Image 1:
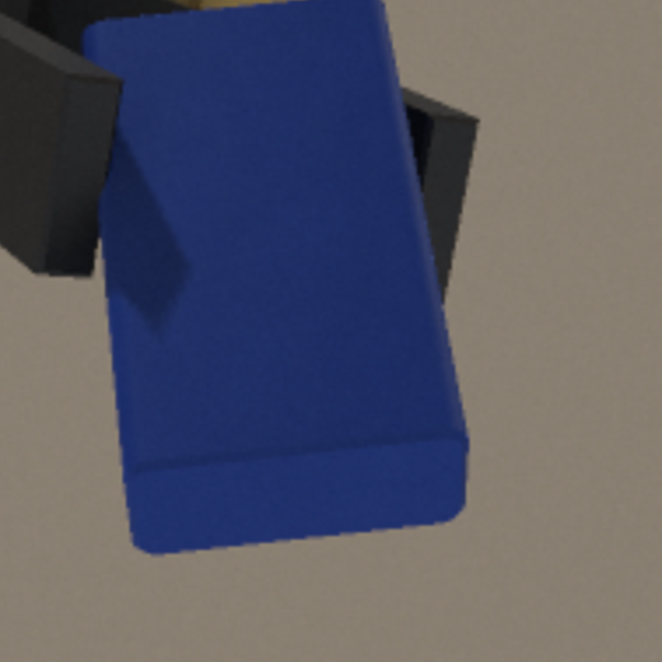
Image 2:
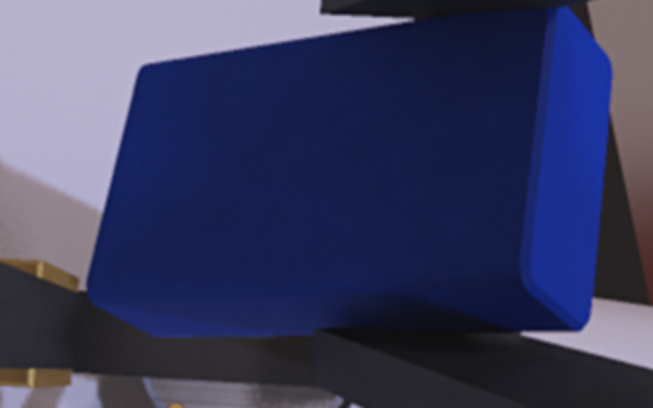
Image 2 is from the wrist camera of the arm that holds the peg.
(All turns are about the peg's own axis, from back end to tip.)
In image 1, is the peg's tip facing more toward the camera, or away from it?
toward
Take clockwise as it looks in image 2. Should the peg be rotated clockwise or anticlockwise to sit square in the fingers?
anticlockwise
